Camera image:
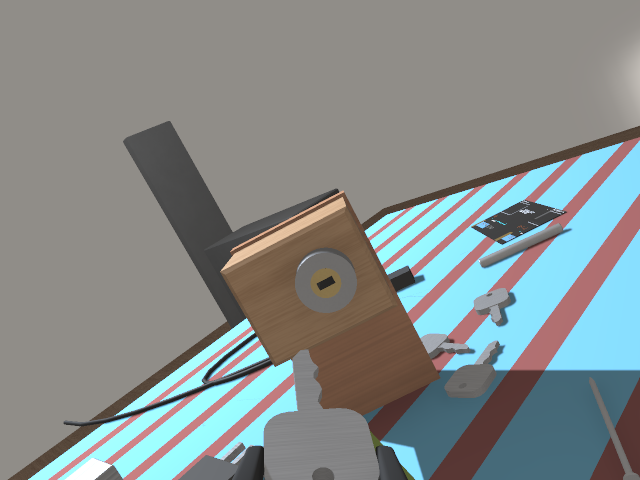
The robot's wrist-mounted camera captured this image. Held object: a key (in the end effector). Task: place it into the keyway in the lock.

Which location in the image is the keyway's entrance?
(325, 283)
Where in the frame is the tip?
(304, 354)
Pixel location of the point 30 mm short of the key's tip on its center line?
(318, 449)
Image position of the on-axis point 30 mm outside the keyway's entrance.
(326, 306)
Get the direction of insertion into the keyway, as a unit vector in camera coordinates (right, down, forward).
[0.00, -0.18, 0.98]
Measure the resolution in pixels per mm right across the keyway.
2.5
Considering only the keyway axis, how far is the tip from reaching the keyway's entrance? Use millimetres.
Can't tell exactly when looking along the axis: roughly 76 to 98 mm. A look from the side would settle it.
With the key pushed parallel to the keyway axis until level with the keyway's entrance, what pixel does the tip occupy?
(311, 273)
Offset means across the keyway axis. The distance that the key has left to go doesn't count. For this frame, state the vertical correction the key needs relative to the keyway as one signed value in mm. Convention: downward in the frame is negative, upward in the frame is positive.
-3.8 mm
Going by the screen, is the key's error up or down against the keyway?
The error is up on the screen.
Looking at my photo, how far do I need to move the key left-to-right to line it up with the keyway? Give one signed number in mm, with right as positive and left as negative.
+5.9 mm
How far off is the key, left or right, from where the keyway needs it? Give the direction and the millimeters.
5.9 mm left
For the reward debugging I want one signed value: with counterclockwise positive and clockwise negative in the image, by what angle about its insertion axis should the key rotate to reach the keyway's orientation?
28°
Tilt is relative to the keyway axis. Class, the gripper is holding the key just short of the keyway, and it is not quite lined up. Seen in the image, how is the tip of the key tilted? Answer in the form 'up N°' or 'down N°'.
up 15°
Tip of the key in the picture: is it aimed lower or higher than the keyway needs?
higher
